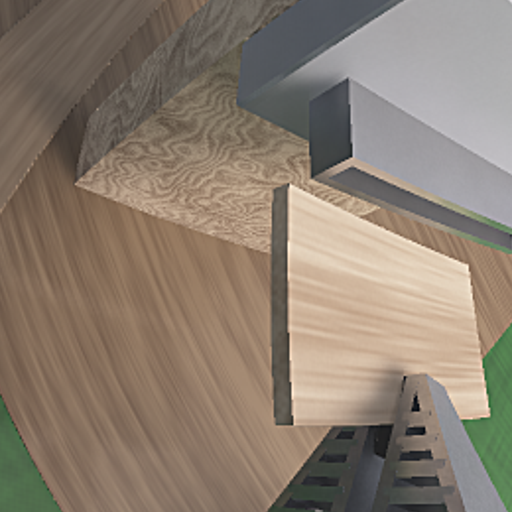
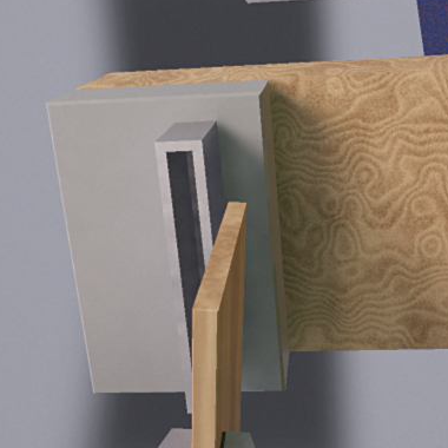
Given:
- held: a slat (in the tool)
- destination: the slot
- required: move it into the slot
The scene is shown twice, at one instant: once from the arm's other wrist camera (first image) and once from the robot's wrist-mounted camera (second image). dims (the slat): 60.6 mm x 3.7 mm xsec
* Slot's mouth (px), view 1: (449, 218)
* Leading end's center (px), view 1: (389, 235)
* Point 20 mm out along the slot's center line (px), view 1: (465, 312)
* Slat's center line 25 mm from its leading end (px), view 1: (399, 360)
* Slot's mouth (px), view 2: (194, 285)
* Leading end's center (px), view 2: (234, 330)
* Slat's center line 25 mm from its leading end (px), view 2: (216, 422)
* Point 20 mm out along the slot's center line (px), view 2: (168, 344)
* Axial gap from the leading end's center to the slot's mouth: 0.003 m
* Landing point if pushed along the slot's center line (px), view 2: (236, 321)
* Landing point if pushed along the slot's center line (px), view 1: (387, 221)
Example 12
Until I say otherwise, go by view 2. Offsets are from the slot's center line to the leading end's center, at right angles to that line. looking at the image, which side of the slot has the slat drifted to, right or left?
right
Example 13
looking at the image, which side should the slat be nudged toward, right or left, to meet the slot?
left
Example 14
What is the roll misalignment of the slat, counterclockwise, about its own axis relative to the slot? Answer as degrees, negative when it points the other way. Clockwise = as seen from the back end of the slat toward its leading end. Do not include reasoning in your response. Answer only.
-6.3
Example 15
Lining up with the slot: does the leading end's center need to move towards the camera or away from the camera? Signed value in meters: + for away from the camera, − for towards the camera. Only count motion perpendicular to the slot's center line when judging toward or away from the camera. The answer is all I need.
-0.005
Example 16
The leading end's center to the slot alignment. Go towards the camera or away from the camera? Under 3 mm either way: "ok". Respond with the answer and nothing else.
Towards
